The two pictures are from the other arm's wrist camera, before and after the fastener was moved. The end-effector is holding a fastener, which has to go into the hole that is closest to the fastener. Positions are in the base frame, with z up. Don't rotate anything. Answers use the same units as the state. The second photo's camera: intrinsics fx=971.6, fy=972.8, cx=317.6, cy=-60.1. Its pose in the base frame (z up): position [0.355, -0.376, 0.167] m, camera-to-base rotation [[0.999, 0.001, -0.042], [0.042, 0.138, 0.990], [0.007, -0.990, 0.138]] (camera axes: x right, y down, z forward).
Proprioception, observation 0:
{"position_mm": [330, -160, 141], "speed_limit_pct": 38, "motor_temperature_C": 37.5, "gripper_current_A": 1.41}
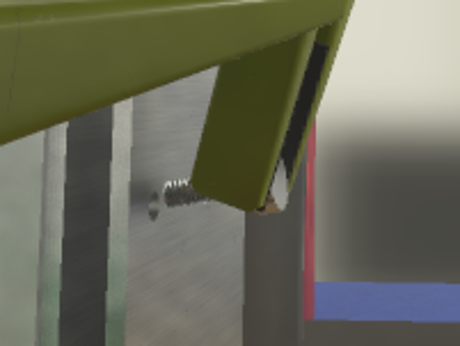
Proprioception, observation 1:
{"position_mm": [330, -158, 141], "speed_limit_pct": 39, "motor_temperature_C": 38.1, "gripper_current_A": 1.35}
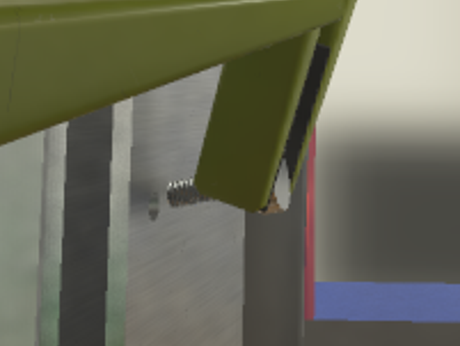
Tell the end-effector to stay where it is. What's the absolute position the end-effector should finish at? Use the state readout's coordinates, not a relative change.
[330, -158, 141]
